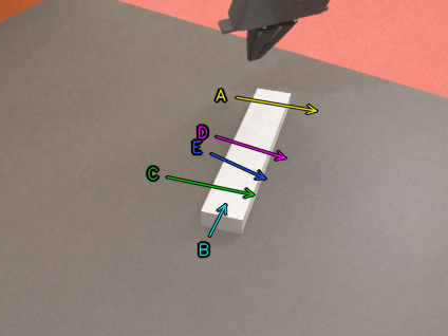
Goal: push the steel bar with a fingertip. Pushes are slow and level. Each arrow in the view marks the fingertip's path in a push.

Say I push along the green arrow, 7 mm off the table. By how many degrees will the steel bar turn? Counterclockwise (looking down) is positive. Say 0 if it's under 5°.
23

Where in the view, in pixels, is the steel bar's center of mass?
(250, 152)

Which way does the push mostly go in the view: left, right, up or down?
right

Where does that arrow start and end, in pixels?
From (166, 177) to (253, 194)
